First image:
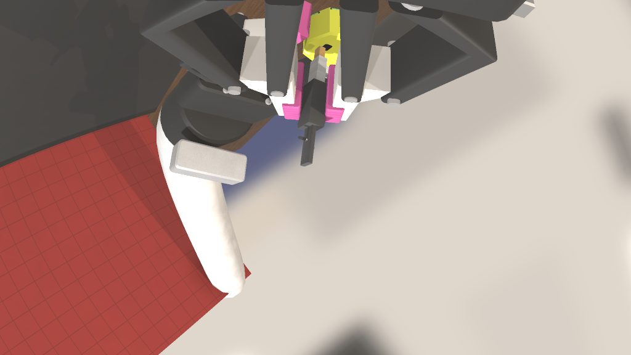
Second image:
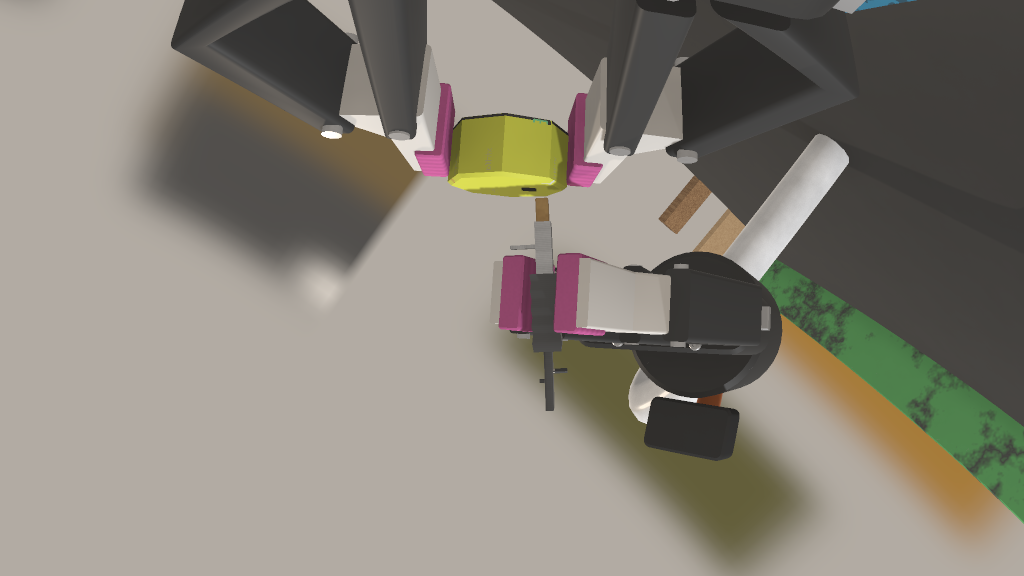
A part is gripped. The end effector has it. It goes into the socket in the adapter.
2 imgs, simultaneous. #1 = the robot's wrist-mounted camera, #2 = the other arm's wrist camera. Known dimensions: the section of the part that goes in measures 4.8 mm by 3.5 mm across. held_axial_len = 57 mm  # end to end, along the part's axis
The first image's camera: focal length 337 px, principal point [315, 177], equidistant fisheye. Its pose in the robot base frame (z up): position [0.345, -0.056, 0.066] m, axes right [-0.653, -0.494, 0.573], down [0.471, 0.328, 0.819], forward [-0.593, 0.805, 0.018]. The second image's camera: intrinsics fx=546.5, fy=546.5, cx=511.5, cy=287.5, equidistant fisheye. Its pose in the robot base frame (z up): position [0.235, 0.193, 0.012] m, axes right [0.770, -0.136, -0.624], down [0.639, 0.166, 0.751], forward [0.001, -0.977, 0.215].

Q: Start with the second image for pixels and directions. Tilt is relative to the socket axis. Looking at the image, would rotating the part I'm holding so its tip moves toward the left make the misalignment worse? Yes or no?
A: Yes

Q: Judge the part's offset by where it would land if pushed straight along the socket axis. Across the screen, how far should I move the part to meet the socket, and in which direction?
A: 3.6 mm to the left

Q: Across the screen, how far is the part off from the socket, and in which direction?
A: 3.6 mm to the right

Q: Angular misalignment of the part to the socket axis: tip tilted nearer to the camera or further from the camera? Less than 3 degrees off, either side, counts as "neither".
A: neither

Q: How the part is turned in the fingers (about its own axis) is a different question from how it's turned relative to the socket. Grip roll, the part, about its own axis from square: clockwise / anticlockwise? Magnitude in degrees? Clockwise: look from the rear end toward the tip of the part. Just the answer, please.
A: clockwise, 28.7 degrees

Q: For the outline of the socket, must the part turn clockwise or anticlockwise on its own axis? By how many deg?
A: clockwise, 2.7 degrees

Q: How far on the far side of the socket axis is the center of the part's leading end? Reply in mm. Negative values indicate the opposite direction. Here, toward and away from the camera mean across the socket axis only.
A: +0.1

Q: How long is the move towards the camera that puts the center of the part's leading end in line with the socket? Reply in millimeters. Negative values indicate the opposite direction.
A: +0.1
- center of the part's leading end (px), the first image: [320, 49]
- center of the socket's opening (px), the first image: [326, 47]
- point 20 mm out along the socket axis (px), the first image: [326, 83]
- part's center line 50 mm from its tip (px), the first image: [308, 148]
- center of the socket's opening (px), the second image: [529, 189]
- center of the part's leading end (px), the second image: [541, 199]
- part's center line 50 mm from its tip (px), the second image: [549, 383]
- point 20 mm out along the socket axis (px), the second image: [524, 262]
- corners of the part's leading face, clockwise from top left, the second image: [534, 198], [547, 197], [548, 200], [536, 201]
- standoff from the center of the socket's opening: 2.5 mm
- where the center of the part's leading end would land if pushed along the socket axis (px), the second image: [542, 190]
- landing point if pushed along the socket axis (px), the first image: [320, 44]

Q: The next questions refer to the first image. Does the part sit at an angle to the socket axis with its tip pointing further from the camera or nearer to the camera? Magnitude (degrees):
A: further, 3.1 degrees

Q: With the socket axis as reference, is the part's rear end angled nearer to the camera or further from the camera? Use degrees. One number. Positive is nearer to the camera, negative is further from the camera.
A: +3.1

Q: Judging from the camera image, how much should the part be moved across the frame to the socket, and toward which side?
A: 2.9 mm toward the right

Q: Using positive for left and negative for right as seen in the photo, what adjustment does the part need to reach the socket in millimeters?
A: -2.9 mm
